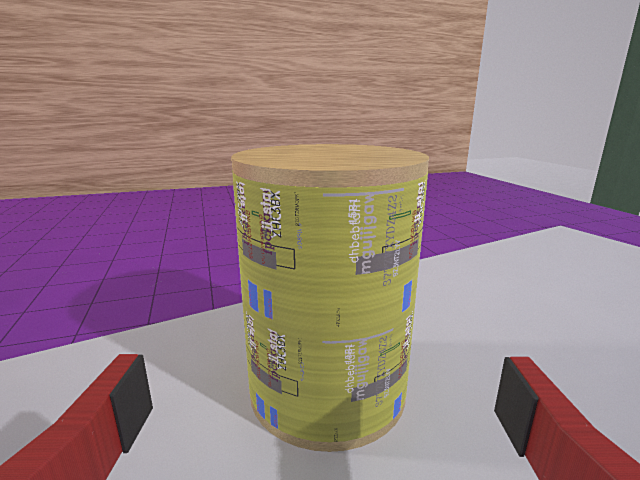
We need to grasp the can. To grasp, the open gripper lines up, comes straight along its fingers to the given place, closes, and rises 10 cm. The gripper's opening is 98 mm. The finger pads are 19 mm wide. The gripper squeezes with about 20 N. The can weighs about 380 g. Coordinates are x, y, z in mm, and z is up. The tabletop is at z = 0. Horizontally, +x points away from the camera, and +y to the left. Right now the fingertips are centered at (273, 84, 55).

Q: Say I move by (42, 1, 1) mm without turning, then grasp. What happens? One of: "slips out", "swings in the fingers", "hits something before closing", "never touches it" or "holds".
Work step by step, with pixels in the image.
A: Open fingertips: (192, 305) and (448, 306)
Their height above the table: 56 mm
Way in: clear.
The fingers overlap it by 16 mm from their tips.
They meet a corner or a slope.
That's too steep for friction to hold.
Answer: slips out

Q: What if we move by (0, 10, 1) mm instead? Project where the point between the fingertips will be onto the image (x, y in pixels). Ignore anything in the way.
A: (286, 379)

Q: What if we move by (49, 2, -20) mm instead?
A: (316, 340)
